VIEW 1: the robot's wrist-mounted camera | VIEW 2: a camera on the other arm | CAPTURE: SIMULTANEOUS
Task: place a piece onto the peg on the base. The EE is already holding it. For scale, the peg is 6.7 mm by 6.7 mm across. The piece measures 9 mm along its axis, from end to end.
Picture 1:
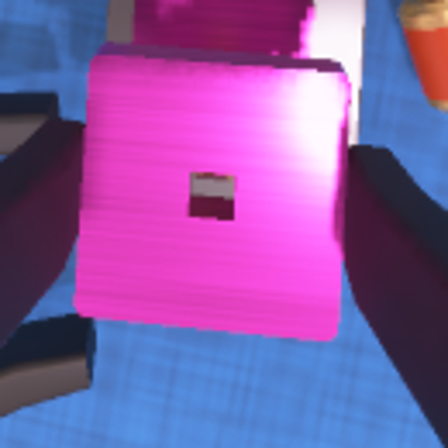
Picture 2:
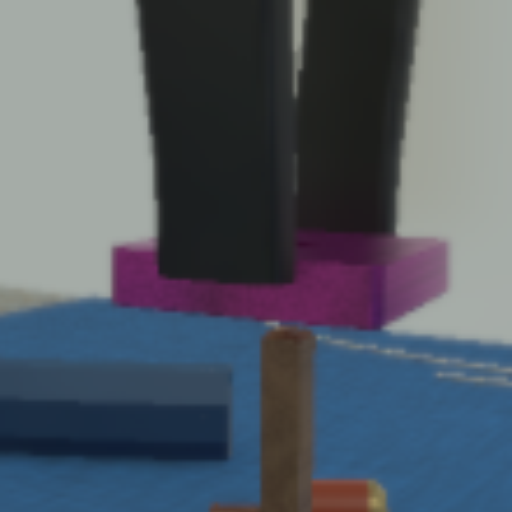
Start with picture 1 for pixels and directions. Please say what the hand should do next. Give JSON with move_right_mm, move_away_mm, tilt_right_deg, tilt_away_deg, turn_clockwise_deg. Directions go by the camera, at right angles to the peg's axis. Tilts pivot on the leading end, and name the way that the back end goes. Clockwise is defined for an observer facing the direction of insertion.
{"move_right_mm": 0.0, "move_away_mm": -0.1, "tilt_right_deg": 0, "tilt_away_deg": 0, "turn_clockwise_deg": 0}
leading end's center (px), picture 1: (213, 174)
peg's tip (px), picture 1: (213, 163)
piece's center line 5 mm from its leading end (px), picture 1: (212, 186)
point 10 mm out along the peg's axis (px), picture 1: (212, 185)
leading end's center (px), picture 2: (289, 298)
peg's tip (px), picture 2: (288, 328)
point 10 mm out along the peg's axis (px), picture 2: (289, 266)
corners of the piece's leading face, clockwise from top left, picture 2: (106, 305), (223, 273), (450, 291), (379, 331)
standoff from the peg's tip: 4.9 mm
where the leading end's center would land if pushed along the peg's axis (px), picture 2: (289, 328)
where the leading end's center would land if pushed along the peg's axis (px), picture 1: (213, 163)
